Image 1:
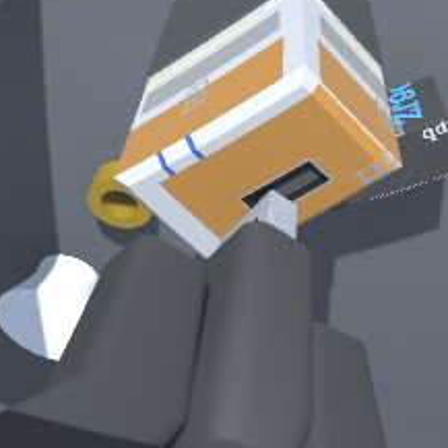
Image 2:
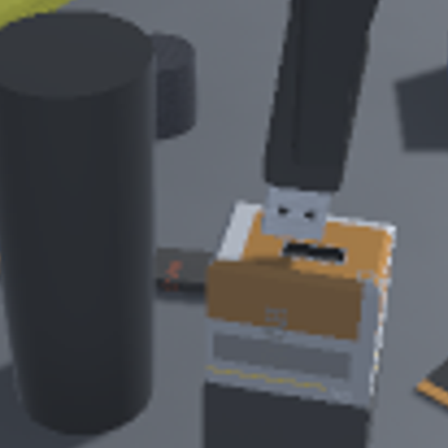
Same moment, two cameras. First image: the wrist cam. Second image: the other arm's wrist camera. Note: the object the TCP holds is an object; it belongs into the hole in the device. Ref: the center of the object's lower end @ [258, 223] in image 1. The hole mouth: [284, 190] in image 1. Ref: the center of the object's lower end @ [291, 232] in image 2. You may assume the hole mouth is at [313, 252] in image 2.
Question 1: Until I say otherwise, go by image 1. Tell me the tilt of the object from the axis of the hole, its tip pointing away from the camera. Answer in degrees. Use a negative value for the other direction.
10

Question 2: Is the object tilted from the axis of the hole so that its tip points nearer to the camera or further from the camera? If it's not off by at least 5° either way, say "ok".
Further

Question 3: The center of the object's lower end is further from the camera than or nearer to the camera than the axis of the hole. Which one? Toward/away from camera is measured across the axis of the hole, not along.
Further

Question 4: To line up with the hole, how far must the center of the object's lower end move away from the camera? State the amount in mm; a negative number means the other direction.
-3.3

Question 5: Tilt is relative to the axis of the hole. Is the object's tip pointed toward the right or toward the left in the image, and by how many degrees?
Toward the right, 2°

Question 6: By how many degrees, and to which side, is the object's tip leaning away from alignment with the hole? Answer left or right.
2 degrees, right

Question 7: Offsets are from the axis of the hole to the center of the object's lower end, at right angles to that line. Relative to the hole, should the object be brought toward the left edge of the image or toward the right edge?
It should be brought toward the right edge.

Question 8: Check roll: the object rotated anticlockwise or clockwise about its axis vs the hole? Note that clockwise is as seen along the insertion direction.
Anticlockwise

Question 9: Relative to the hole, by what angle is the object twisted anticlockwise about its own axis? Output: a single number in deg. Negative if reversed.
14

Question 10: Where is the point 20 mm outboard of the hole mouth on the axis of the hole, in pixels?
[283, 286]

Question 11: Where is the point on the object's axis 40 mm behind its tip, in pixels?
[227, 419]

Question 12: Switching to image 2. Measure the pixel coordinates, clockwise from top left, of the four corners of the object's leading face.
[260, 224], [320, 230], [322, 241], [261, 235]

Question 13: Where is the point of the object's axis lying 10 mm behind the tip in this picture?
[299, 188]

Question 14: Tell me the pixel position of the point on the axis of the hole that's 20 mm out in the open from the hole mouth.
[320, 169]

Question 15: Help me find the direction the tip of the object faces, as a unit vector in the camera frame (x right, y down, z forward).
[-0.18, 0.88, 0.44]

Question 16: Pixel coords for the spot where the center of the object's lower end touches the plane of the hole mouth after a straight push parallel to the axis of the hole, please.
[290, 249]

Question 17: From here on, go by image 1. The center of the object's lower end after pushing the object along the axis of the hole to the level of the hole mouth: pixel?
[259, 205]
